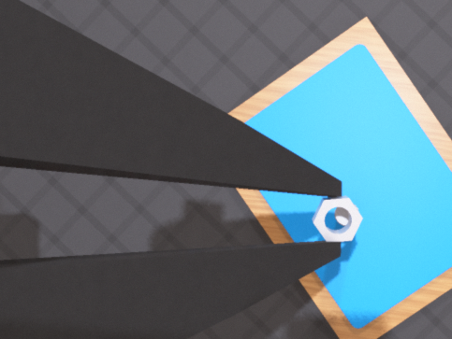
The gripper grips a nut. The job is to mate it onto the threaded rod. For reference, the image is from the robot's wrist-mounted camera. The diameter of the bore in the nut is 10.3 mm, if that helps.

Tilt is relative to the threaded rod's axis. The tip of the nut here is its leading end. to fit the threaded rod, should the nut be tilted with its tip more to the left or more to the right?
right
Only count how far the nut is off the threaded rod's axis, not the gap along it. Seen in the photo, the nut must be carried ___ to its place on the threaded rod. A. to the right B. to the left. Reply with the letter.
A
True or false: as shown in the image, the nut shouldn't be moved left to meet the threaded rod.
True
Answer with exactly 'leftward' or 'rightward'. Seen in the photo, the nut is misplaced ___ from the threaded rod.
leftward
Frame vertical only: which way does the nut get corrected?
Toward the top
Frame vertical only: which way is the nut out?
Toward the bottom
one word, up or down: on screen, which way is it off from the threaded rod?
down
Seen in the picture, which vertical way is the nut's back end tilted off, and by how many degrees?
Down, 9°
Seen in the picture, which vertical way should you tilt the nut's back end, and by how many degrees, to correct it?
Up, 9°
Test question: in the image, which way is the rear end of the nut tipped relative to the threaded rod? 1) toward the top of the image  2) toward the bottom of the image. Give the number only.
2
